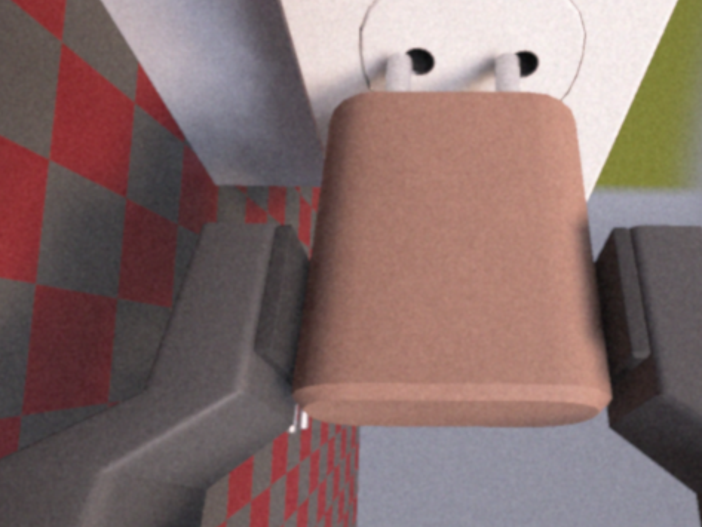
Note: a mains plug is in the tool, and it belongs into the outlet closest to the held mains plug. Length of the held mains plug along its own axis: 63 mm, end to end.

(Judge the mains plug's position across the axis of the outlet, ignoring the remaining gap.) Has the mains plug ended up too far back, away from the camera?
No

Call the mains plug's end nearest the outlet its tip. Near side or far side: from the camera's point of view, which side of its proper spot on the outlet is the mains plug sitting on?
Near side

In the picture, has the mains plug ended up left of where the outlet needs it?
Yes

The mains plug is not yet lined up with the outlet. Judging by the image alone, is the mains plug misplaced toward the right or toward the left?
Toward the left

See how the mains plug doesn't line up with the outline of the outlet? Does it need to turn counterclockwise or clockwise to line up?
clockwise
